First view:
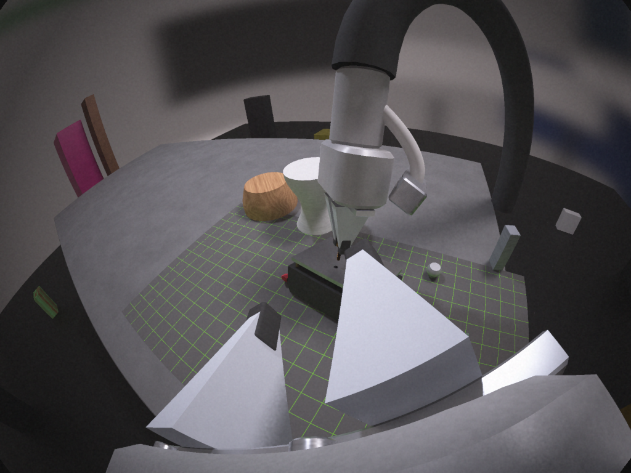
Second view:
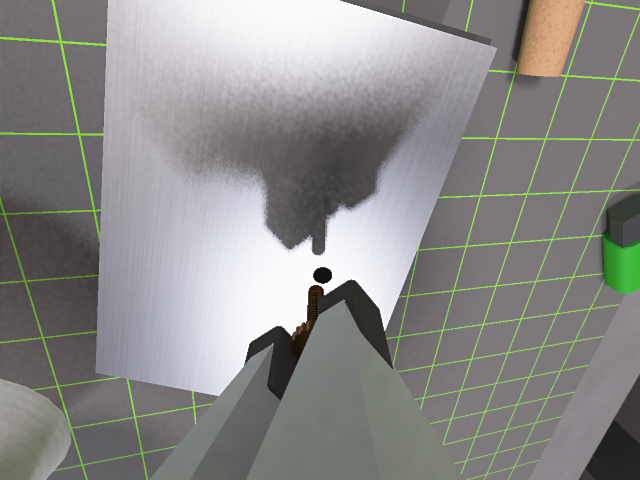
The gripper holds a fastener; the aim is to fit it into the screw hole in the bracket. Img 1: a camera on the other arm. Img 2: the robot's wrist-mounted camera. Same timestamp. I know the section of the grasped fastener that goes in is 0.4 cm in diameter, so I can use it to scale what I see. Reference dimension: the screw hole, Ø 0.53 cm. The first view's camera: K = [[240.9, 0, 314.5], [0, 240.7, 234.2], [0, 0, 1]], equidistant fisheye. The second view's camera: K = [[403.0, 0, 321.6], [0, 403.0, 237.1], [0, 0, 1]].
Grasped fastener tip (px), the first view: (338, 259)
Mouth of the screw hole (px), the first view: (335, 267)
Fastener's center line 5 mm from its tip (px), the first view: (338, 256)
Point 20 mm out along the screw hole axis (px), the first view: (338, 252)
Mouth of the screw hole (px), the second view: (322, 275)
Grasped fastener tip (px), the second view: (316, 290)
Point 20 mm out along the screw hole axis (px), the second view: (322, 320)
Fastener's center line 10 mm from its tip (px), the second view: (315, 315)
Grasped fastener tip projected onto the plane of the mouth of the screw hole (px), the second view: (316, 271)
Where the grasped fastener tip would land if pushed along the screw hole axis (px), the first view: (337, 266)
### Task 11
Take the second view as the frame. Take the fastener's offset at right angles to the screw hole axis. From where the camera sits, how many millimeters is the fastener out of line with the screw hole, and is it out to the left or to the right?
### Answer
2 mm, to the left
